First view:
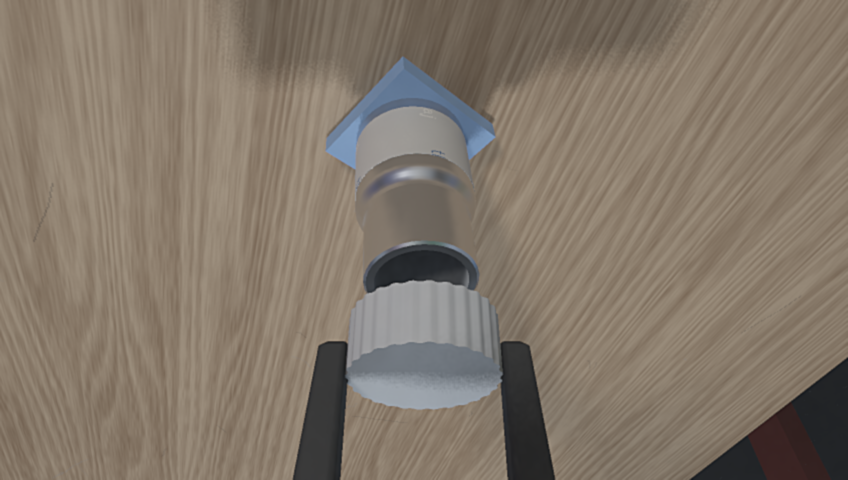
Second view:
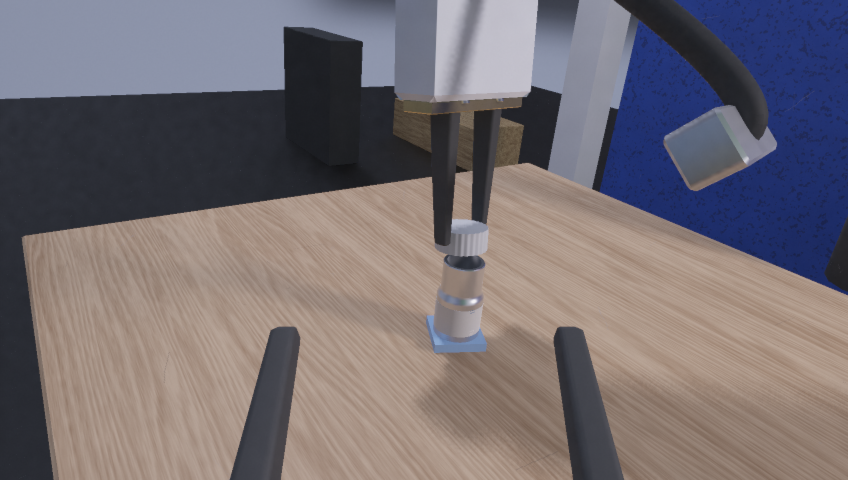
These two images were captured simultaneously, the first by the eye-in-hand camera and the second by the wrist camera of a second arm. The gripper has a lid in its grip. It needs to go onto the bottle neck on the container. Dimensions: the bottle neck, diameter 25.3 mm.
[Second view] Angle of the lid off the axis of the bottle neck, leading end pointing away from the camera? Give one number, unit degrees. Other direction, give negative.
-6.8
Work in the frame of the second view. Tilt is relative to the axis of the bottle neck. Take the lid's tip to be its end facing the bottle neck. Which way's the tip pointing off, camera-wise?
Toward the camera.
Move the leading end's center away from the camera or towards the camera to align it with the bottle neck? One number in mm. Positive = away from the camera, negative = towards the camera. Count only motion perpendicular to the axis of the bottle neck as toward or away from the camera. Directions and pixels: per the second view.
-2
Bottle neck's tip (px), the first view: x=421, y=282
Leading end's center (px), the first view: x=423, y=321
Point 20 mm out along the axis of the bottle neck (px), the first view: x=427, y=361
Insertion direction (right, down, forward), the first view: [-0.06, -0.72, 0.69]
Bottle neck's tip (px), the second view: x=464, y=260
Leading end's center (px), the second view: x=460, y=247
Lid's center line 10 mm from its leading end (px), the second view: x=461, y=231
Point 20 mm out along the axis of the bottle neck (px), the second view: x=468, y=230
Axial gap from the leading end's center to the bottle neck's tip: 7 mm
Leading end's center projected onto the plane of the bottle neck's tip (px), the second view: x=459, y=258
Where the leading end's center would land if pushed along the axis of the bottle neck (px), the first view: x=421, y=294
